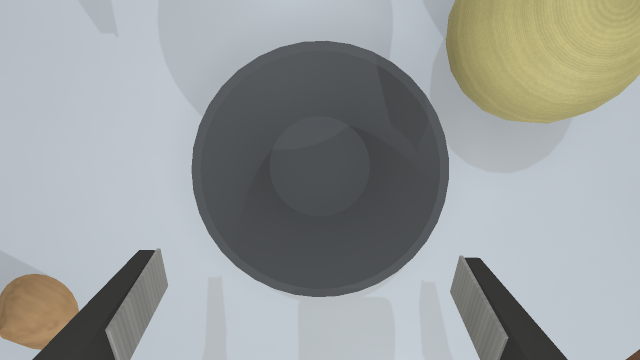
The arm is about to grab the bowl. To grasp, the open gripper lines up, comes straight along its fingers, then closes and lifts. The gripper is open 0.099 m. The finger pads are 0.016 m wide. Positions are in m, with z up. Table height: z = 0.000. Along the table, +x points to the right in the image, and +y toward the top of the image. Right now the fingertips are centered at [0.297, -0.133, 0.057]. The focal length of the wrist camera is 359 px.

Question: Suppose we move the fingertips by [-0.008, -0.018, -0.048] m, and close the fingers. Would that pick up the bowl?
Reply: No.

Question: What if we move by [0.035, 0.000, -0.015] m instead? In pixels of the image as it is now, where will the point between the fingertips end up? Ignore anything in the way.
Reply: [401, 255]

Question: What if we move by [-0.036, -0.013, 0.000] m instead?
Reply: [207, 307]
